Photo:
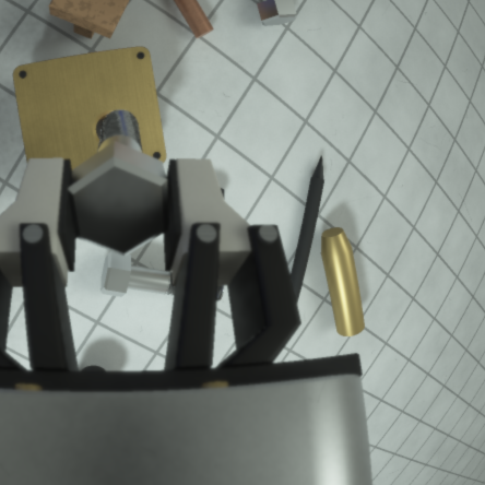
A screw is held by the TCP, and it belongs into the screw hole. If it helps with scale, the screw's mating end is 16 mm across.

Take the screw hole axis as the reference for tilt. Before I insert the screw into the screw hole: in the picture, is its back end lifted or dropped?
Dropped
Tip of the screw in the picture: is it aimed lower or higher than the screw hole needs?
higher
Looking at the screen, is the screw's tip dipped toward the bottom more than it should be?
No
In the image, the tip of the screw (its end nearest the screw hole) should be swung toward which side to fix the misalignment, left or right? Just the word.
left
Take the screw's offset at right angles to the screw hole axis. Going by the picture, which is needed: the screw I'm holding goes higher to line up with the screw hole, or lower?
higher
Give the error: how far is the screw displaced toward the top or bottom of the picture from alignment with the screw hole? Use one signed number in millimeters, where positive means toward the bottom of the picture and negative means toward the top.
+1.0 mm
